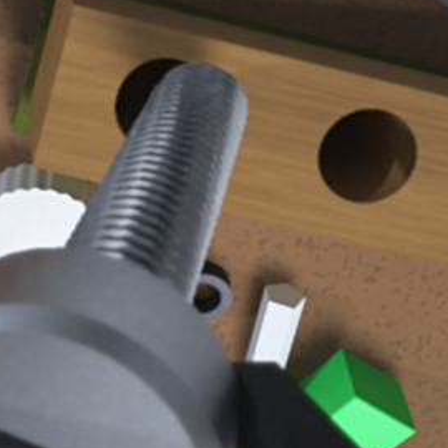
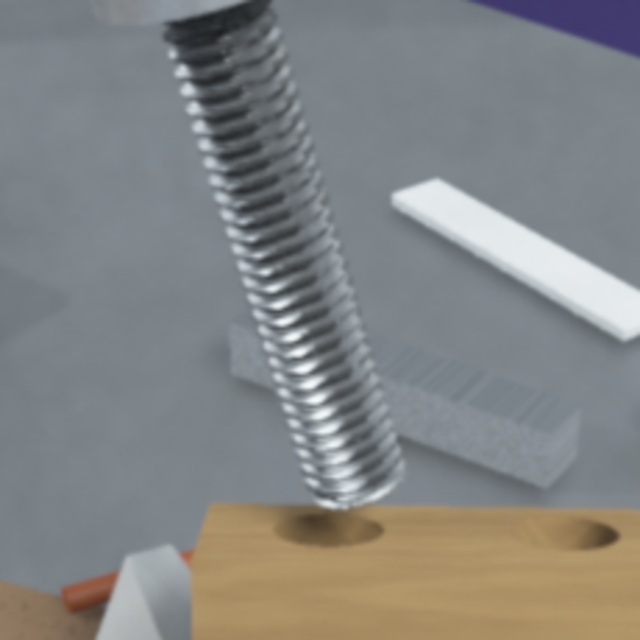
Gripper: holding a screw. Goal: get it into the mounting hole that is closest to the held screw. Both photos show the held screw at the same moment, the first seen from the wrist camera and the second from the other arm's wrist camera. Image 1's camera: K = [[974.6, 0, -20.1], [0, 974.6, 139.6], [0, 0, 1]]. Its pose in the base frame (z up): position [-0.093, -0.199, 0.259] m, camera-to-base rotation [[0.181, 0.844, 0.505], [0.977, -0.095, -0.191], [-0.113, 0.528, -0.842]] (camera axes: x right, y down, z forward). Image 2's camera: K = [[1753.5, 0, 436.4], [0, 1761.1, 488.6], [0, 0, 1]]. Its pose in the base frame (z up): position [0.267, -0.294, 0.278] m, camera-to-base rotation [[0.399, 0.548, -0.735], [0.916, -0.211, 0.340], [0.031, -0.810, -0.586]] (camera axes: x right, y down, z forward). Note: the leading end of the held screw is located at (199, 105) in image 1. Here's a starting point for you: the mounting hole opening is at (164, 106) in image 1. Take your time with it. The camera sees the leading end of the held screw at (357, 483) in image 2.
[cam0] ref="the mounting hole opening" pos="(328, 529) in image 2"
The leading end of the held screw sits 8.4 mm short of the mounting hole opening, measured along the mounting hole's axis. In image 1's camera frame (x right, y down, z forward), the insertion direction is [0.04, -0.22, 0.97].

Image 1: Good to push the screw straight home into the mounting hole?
No. Tilt the screw's tail end 18 degrees right and 10 degrees up in the image, pivoting on its tip. Move the screw 6 mm left and 2 mm down in the image. Then slide it straight in.
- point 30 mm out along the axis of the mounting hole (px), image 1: (187, 137)
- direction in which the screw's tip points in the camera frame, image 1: [0.34, -0.37, 0.86]
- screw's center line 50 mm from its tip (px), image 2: (287, 249)
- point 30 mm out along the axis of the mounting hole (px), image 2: (329, 377)
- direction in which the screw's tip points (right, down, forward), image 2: [0.23, 0.83, 0.50]
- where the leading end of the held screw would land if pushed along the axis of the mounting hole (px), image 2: (357, 525)
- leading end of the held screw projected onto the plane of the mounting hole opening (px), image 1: (192, 98)
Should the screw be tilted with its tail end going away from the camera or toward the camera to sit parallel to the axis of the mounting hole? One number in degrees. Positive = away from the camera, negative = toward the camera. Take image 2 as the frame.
14
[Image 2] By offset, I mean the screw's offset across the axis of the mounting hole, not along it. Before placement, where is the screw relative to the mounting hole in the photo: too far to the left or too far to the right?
It's too far to the right.
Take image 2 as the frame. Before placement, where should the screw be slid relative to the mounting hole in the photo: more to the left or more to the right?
It should be slid more to the left.
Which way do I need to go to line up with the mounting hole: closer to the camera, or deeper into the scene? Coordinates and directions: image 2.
Closer to the camera.
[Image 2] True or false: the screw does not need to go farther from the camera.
True
